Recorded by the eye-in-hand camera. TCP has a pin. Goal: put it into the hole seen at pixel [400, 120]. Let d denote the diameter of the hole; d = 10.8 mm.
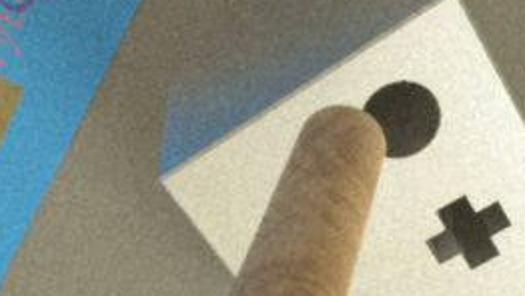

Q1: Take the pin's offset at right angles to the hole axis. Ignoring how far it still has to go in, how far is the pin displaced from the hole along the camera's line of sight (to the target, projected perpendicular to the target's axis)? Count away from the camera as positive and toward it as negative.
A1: -6 mm
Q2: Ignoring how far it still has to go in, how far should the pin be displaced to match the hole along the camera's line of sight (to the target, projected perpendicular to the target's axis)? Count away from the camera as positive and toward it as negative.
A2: +6 mm
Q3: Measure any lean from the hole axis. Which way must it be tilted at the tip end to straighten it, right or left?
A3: left
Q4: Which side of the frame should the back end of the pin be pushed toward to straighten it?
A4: Right
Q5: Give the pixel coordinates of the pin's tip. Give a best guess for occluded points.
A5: (342, 143)
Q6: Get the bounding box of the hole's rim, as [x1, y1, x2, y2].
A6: [359, 80, 441, 158]
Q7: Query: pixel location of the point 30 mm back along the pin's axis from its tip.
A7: (299, 266)
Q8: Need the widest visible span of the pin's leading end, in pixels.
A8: 67 px
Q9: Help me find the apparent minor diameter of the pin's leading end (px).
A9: 63 px
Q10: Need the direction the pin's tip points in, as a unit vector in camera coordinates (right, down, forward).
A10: [0.22, -0.60, 0.77]
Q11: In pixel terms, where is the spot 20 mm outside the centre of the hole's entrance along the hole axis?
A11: (421, 187)
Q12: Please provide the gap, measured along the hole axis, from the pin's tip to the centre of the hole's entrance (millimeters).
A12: 14 mm
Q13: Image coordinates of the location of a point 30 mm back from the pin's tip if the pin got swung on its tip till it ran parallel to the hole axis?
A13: (368, 269)
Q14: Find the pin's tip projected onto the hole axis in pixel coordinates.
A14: (414, 166)
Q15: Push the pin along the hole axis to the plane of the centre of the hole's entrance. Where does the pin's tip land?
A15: (333, 99)
